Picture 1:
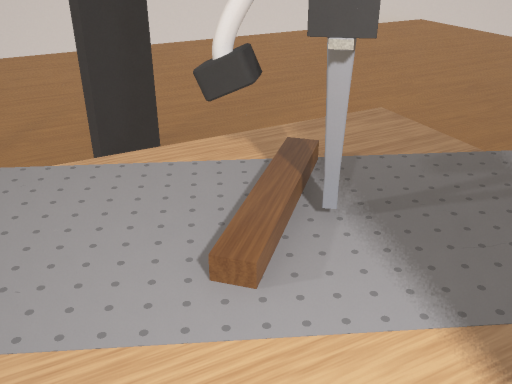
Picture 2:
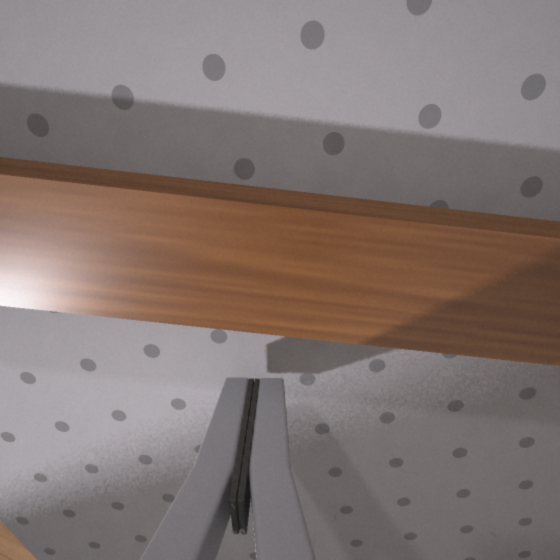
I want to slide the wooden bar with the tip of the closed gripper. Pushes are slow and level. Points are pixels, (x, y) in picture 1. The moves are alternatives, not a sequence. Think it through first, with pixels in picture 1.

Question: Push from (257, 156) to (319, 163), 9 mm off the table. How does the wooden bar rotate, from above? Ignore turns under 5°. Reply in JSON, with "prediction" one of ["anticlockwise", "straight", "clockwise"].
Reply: Center of mass: (275, 196)
Looking along the push, its line passes 68 mm left of the center of mass.
Pushing on the left turns it clockwise.
Answer: {"prediction": "clockwise"}

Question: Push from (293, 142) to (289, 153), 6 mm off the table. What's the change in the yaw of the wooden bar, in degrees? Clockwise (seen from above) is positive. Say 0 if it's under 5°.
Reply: Center of mass: (275, 196)
Looking along the push, its line passes 2 mm right of the center of mass.
That leaves almost no lever to turn it.
Answer: 0
